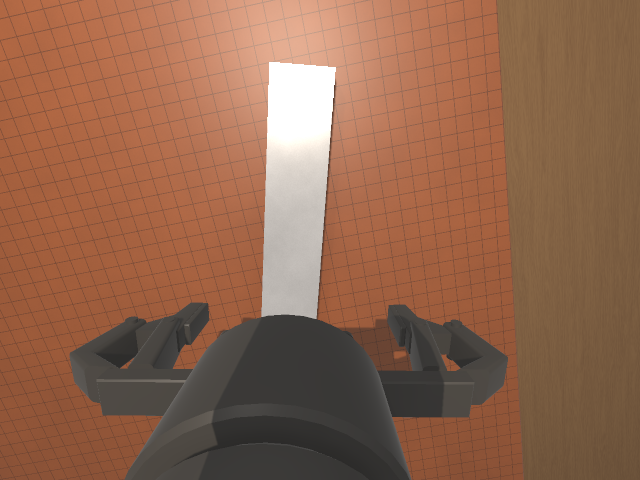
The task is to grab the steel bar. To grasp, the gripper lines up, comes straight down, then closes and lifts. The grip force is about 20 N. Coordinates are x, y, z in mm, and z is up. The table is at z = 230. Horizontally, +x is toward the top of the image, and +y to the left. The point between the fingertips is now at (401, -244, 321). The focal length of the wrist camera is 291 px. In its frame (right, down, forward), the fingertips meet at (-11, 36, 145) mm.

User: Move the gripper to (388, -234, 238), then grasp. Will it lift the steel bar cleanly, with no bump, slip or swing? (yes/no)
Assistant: no

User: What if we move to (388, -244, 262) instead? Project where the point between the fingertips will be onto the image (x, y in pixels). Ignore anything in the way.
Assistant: (304, 291)

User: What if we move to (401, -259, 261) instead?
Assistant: (325, 272)
